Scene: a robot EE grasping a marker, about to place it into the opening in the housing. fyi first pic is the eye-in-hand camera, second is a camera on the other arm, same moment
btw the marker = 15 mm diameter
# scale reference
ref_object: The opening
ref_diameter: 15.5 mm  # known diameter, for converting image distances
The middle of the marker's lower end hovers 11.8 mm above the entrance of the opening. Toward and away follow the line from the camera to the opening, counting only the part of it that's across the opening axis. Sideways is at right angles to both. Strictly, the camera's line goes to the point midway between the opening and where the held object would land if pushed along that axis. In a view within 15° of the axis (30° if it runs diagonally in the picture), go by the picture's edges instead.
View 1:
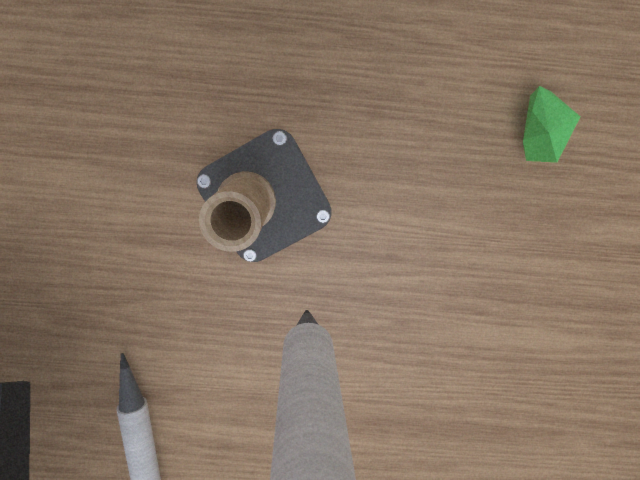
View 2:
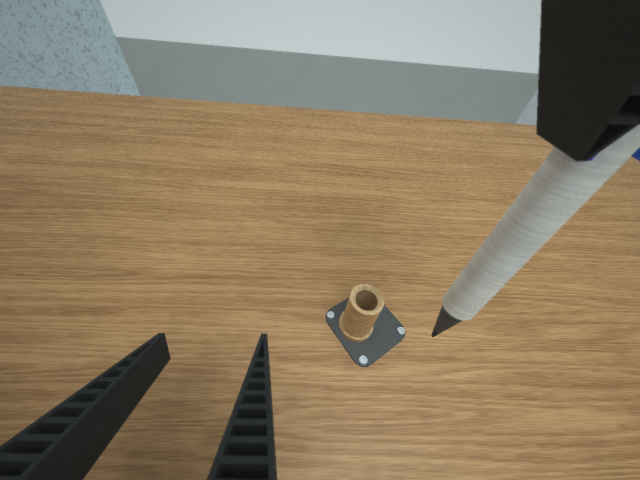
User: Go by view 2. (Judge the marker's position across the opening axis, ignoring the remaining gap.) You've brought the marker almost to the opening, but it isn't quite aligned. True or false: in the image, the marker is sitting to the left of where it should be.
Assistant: False

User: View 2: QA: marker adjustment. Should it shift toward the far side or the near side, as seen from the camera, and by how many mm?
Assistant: Far side, 1 mm

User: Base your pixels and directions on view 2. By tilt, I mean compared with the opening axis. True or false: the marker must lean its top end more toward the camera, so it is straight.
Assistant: True

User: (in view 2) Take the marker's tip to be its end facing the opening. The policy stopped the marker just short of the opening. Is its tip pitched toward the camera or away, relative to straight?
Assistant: Its tip is pitched toward the camera.
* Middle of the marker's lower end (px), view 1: (306, 311)
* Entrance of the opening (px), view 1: (230, 222)
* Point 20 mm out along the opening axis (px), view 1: (219, 236)
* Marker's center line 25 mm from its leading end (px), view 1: (307, 338)
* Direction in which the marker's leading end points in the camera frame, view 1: [-0.03, -0.19, 0.98]
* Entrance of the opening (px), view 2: (367, 298)
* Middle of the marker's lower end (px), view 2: (432, 335)
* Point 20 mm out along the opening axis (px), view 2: (374, 282)
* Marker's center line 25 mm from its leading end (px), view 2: (452, 312)
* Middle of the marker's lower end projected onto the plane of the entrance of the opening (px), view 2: (424, 343)
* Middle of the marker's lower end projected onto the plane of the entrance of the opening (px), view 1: (307, 298)

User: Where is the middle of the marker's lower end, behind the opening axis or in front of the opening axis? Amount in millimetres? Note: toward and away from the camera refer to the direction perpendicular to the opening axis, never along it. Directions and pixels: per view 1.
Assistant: 21 mm behind
